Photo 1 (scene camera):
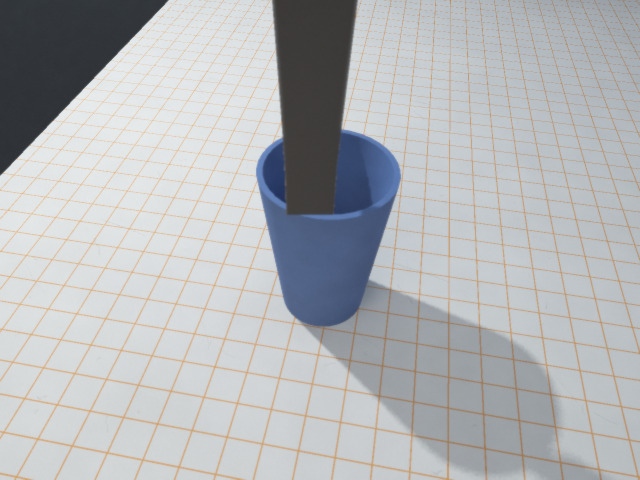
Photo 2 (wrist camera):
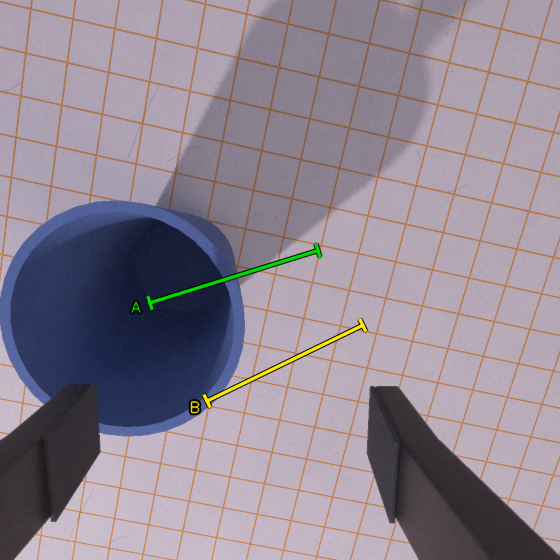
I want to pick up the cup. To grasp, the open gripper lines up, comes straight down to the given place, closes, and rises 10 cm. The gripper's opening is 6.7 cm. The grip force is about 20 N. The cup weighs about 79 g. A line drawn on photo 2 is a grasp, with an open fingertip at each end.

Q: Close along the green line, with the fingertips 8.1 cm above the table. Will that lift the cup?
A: Yes
